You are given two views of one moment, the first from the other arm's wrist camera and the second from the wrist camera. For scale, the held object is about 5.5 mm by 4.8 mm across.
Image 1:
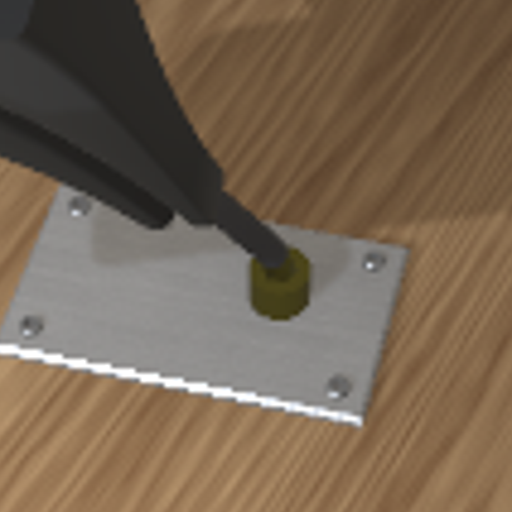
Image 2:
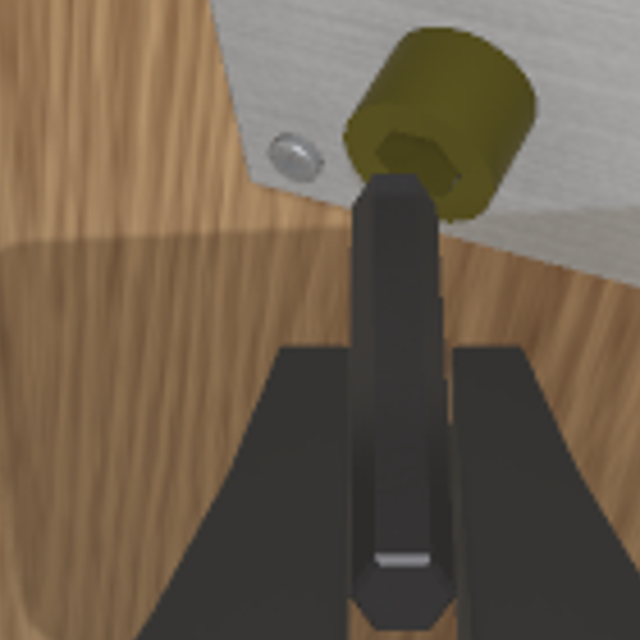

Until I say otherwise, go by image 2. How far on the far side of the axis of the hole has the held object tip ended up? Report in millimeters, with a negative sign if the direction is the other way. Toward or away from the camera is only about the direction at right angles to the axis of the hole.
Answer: -0.8

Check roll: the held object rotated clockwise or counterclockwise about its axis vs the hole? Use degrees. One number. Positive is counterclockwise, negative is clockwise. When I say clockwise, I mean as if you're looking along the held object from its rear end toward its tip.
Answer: -3

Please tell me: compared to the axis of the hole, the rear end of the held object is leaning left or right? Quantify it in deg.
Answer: Right, 16 deg

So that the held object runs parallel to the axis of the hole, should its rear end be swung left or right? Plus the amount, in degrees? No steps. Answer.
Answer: Left, 16 deg

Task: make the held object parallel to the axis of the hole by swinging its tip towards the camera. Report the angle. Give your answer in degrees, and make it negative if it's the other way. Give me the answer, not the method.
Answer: 28

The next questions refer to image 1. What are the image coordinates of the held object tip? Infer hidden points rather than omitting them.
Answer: [276, 255]

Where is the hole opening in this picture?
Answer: [279, 268]

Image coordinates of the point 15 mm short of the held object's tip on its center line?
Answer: [231, 217]

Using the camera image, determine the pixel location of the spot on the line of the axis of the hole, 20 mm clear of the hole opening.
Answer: [280, 190]

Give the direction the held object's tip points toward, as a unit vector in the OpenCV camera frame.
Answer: [0.51, 0.31, 0.80]

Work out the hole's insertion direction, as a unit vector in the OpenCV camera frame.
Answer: [0.01, 0.54, 0.84]

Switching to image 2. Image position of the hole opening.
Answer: [417, 164]

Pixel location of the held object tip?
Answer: [394, 204]

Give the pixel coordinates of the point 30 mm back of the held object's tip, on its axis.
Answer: [400, 496]

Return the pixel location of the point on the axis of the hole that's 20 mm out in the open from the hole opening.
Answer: [281, 394]

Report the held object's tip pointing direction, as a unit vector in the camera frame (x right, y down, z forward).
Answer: [0.00, -0.43, 0.90]

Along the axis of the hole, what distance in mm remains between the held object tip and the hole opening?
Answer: 4.3 mm

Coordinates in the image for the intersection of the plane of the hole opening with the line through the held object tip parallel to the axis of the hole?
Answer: [421, 157]

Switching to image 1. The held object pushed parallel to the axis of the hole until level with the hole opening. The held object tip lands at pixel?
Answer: [276, 271]
